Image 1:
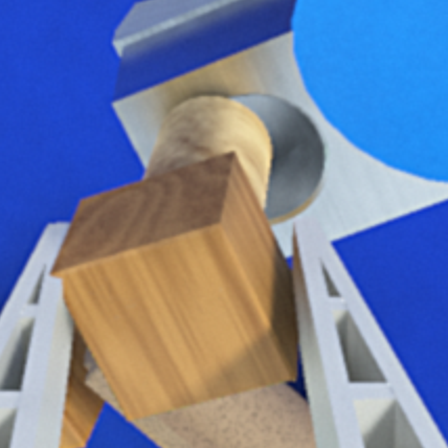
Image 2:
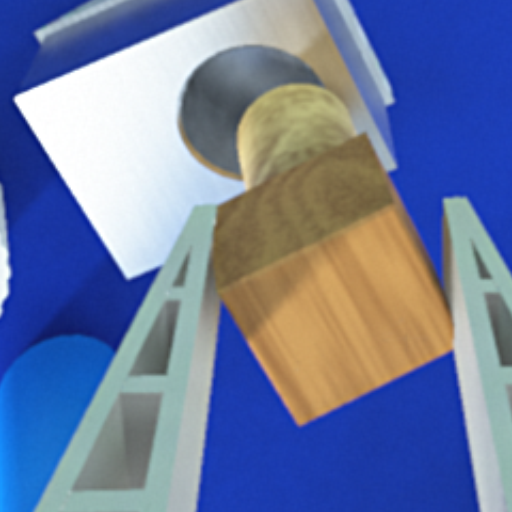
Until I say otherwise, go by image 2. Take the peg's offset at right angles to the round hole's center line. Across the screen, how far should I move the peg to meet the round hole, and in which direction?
7.4 mm to the left

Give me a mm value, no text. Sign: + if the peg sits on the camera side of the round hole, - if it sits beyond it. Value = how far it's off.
-3.4

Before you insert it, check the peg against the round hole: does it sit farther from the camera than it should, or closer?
Farther

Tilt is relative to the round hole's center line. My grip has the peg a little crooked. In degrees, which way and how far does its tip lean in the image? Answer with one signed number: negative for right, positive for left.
7°

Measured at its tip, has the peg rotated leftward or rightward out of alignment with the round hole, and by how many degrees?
Leftward, 7°

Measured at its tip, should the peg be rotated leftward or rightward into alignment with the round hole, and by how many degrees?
Rightward, 7°
